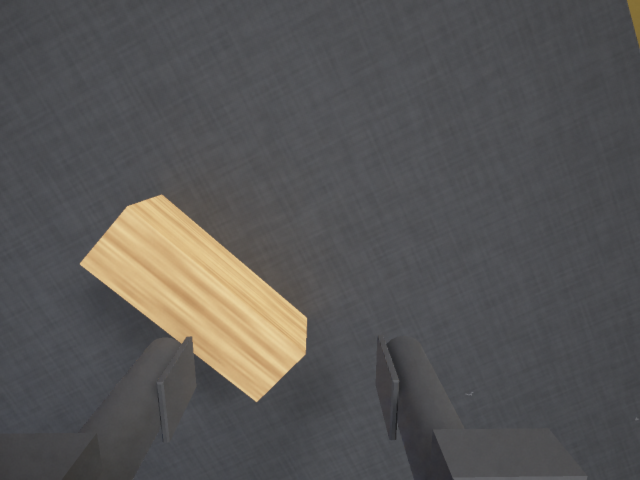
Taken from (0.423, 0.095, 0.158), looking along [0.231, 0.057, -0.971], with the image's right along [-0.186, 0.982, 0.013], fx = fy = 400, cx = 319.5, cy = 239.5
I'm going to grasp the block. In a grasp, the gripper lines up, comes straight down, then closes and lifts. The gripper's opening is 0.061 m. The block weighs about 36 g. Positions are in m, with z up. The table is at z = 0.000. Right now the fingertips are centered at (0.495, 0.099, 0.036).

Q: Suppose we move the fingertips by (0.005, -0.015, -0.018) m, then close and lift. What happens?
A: It's held firmly, and lifts cleanly.

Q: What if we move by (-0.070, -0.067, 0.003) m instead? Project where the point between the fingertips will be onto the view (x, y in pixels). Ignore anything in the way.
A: (92, 105)

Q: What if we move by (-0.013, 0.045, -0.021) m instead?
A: (410, 320)
